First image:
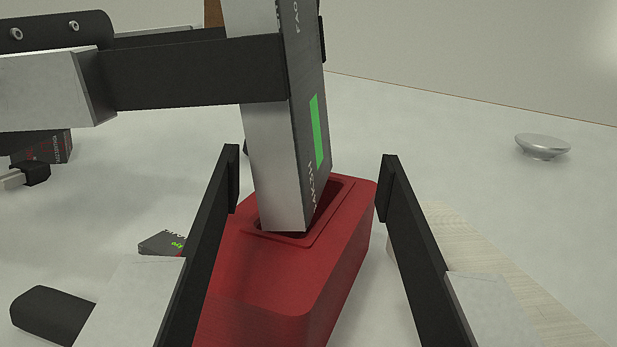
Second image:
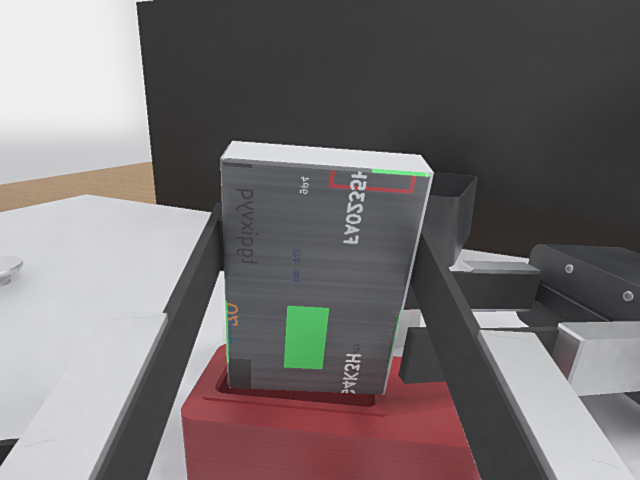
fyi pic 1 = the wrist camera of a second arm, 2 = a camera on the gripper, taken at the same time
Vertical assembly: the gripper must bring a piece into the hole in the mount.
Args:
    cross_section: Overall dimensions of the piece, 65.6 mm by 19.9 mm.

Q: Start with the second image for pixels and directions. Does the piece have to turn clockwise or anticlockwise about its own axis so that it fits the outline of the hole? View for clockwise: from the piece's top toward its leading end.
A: Clockwise

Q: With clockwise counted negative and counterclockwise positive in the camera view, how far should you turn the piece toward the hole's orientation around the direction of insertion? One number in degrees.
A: -7.9°

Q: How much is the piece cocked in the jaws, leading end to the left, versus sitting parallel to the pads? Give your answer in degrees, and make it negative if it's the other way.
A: 0.0

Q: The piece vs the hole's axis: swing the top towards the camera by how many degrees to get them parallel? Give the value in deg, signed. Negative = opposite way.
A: -10.7

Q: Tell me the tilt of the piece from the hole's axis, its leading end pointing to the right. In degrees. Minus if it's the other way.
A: -3.1

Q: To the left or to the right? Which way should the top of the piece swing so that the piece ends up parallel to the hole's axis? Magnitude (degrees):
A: Left, 3.1°
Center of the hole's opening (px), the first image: (305, 200)
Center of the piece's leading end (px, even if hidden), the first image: (301, 194)
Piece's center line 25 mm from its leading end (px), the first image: (294, 143)
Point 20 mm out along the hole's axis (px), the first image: (309, 161)
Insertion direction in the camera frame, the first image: [-0.08, 0.92, 0.38]
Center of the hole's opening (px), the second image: (298, 381)
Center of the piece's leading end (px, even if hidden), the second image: (306, 374)
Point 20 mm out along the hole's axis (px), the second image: (298, 341)
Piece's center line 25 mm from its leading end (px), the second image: (310, 330)
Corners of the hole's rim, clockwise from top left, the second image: (231, 360), (374, 373), (375, 405), (216, 390)
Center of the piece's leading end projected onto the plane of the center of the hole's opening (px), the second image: (306, 383)
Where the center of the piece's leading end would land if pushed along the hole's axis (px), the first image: (301, 203)

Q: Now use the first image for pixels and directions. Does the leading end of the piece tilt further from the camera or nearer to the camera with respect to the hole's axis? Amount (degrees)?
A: Further, 1.2°

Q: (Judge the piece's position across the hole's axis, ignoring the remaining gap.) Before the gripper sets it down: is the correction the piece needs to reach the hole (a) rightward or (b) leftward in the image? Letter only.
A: a

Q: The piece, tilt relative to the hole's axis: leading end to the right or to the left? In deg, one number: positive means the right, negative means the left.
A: 11.1
